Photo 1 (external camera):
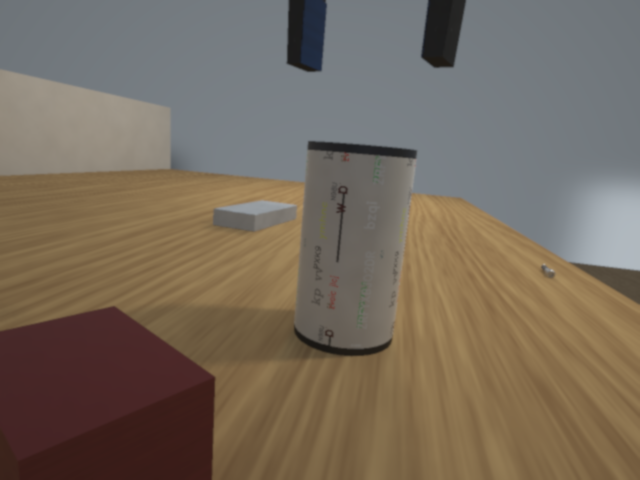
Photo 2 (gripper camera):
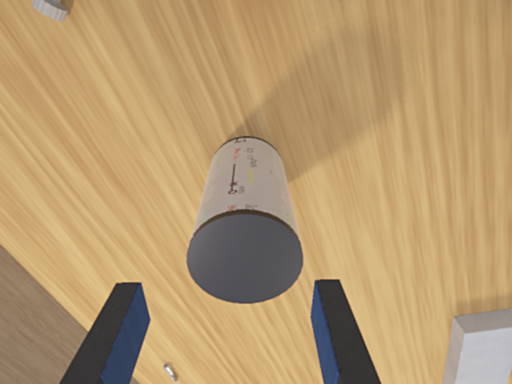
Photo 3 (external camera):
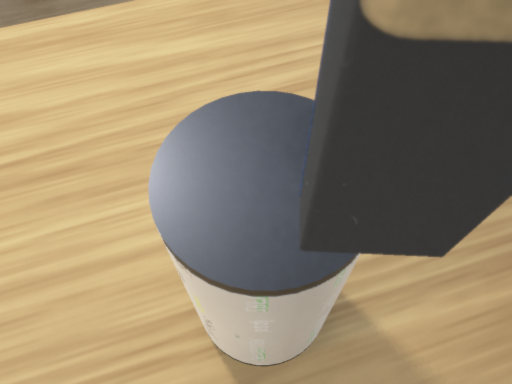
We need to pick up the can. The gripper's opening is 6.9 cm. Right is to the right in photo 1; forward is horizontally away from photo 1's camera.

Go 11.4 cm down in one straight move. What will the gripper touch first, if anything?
The can
